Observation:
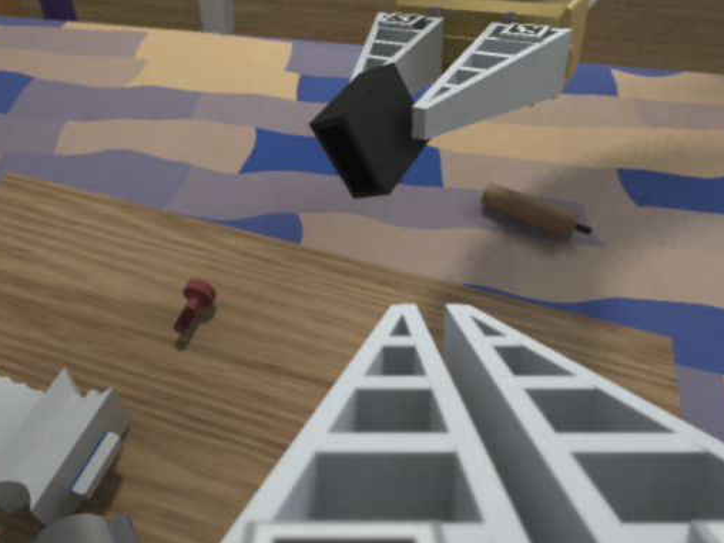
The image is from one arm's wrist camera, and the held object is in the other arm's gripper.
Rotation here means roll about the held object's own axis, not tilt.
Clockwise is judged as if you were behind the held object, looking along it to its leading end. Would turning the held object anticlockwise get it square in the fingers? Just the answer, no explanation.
yes

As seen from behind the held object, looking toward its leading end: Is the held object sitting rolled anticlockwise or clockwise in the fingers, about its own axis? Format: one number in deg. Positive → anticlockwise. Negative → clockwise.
-24

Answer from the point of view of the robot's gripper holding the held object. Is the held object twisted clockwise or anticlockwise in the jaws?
clockwise
